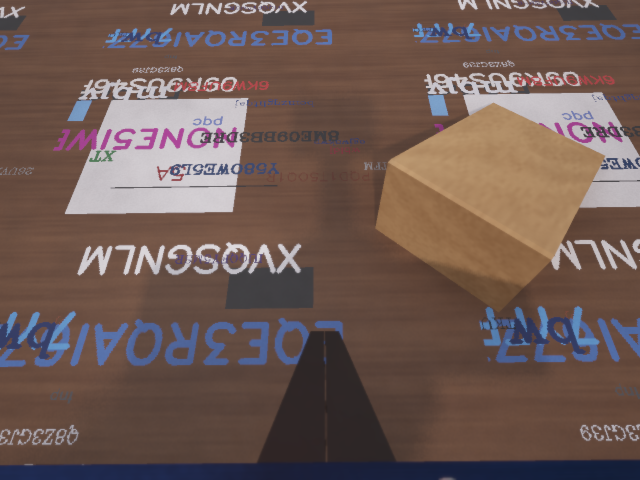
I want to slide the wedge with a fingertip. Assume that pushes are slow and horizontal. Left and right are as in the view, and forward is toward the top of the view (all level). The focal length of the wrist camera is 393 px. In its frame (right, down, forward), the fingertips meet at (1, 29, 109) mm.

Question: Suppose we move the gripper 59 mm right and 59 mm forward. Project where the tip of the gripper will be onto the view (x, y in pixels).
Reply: (490, 178)

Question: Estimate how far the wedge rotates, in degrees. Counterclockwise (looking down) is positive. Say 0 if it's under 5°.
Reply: 0
